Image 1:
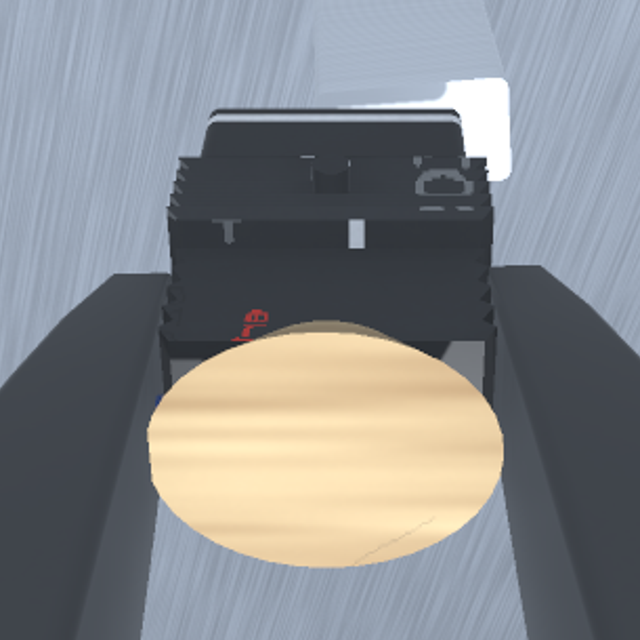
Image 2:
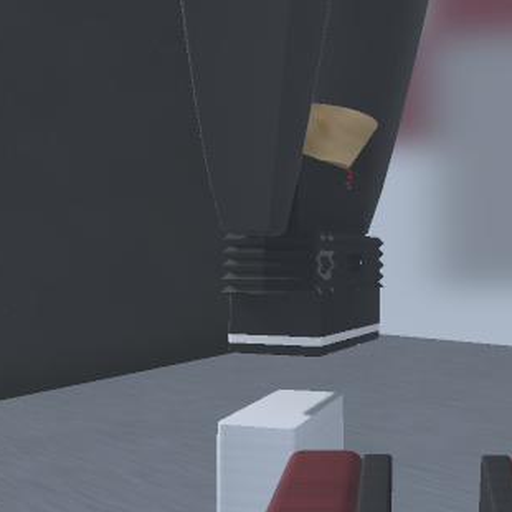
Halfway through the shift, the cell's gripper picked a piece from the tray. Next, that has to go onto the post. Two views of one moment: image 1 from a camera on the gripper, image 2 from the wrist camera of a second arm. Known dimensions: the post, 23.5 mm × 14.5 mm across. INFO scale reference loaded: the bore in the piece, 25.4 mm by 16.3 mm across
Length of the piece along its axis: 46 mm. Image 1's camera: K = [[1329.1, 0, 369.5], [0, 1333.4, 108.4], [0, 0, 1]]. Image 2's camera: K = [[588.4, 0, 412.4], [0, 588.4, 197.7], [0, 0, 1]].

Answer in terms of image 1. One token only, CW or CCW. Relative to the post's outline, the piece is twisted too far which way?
CW
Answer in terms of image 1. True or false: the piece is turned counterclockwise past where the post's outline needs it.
False
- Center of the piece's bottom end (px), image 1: (335, 181)
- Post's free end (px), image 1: (414, 137)
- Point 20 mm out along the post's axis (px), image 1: (427, 225)
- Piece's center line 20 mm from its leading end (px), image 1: (331, 281)
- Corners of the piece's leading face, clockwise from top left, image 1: (208, 107), (461, 107), (455, 251), (217, 251)
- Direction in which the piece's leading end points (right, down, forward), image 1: [0.00, -0.47, 0.89]
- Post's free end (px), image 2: (285, 406)
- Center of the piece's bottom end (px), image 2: (309, 344)
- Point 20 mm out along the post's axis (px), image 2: (285, 297)
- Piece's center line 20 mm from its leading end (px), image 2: (311, 245)
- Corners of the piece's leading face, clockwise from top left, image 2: (224, 352), (302, 335), (381, 338), (320, 357)
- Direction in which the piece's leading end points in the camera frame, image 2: [0.00, 0.99, -0.11]
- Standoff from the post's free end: 9.6 mm
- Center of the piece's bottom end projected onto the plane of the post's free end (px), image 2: (310, 393)
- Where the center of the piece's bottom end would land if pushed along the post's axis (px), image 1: (334, 141)
